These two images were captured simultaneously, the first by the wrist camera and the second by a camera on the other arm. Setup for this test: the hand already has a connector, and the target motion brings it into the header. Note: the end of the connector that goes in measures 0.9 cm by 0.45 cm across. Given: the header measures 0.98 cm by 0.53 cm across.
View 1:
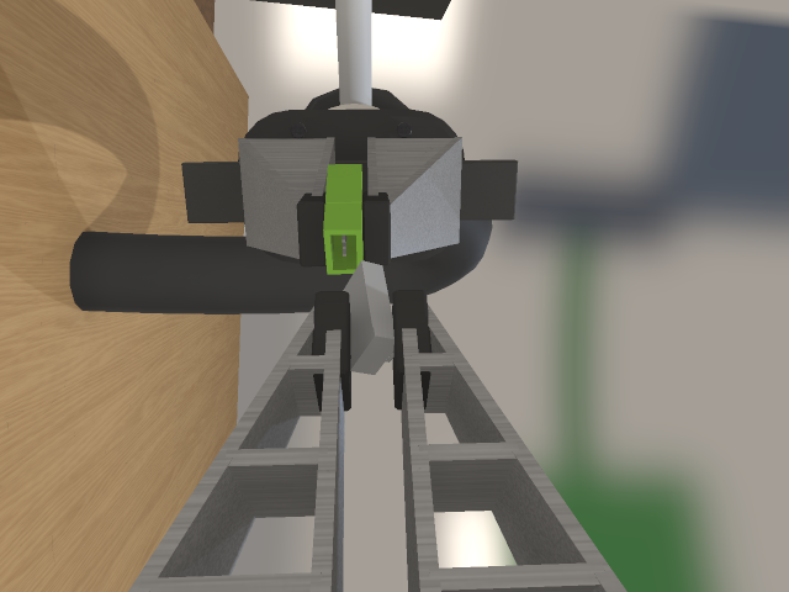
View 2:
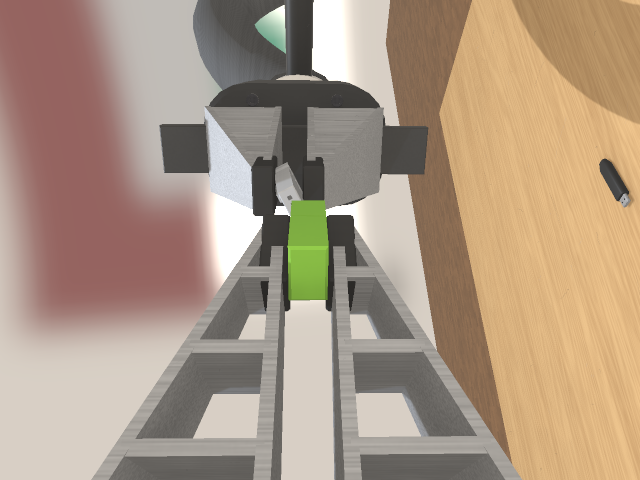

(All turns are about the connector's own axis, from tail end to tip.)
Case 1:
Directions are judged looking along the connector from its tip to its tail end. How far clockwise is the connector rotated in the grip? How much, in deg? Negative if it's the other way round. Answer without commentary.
-26
